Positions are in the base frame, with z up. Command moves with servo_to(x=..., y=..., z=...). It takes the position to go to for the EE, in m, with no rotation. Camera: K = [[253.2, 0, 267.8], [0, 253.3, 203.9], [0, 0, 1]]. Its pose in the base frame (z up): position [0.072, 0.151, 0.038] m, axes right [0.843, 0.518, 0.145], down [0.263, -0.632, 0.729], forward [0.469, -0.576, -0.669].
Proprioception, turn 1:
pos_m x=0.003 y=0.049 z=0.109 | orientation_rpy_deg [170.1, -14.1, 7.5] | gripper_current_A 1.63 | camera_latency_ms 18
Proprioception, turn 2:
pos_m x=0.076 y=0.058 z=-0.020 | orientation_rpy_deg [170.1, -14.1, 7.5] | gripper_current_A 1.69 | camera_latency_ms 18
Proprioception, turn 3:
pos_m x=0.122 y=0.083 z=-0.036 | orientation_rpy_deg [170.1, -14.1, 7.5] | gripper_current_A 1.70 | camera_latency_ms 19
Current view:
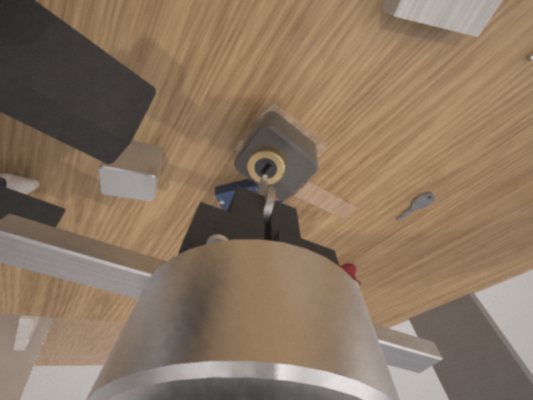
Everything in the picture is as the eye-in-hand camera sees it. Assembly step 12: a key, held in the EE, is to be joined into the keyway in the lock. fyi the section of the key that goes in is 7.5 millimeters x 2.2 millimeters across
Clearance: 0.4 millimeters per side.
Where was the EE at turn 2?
x=0.076 y=0.058 z=-0.020
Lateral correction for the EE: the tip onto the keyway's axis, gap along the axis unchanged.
servo_to(x=0.122, y=0.083, z=-0.036)
